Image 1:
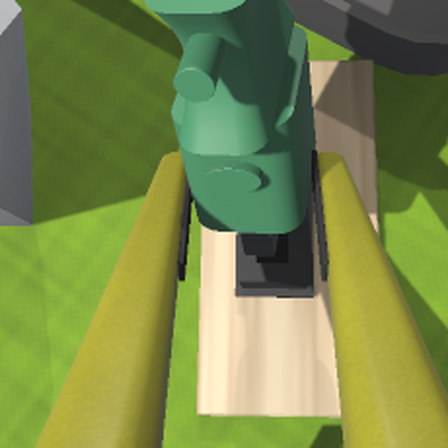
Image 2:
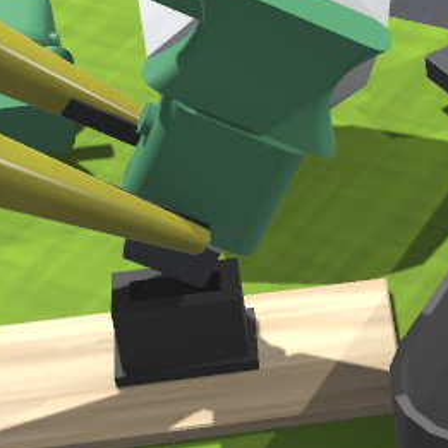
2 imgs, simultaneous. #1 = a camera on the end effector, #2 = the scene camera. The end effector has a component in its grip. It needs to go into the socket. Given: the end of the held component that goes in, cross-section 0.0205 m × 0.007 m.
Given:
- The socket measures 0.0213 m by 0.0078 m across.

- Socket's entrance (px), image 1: [272, 219]
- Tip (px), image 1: [266, 223]
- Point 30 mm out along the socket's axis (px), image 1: [266, 192]
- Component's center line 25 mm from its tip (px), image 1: [254, 147]
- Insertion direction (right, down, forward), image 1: [0.06, 0.27, 0.96]
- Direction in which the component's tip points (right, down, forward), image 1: [0.12, 0.72, 0.69]
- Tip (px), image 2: [163, 265]
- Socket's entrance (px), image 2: [175, 285]
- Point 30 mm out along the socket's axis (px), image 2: [156, 182]
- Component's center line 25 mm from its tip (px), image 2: [205, 180]
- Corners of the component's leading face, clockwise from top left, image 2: [125, 243], [202, 273], [201, 287], [122, 258]
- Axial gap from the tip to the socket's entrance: 5.4 mm
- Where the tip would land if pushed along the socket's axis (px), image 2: [166, 284]
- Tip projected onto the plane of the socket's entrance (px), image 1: [267, 227]
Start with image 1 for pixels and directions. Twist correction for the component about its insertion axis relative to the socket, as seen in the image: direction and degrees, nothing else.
counterclockwise 6°
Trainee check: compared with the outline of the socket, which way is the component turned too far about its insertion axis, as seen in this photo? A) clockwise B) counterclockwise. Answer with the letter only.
A
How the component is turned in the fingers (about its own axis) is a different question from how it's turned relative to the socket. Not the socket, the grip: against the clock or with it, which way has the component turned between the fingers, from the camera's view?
with
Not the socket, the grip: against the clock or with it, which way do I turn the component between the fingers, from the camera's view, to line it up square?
against
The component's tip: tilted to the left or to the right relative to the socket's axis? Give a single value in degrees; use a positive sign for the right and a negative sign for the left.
4
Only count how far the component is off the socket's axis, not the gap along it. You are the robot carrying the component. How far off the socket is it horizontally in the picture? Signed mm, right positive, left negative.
-1.1 mm
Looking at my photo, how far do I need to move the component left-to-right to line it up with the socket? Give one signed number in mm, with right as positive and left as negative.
+1.1 mm
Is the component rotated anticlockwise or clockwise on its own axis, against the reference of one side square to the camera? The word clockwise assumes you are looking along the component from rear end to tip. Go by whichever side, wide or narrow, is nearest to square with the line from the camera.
Clockwise
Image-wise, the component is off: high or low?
Low
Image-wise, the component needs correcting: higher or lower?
Higher
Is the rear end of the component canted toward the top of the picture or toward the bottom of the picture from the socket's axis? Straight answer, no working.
Up
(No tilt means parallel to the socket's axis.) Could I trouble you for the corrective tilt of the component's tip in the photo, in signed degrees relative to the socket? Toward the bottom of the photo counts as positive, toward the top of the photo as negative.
-31°
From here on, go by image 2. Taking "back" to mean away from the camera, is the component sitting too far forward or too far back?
too far back
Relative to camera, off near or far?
Far
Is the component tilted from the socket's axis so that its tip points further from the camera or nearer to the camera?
Nearer
